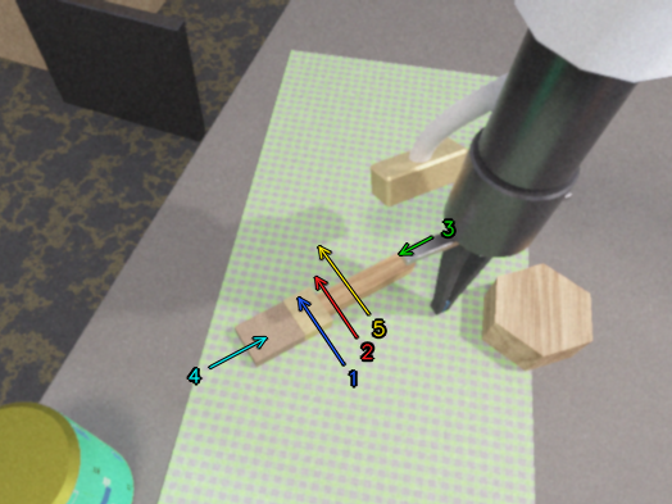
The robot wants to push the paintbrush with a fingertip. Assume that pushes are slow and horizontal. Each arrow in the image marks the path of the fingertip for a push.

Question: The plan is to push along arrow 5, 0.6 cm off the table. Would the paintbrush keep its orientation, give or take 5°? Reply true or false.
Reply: false
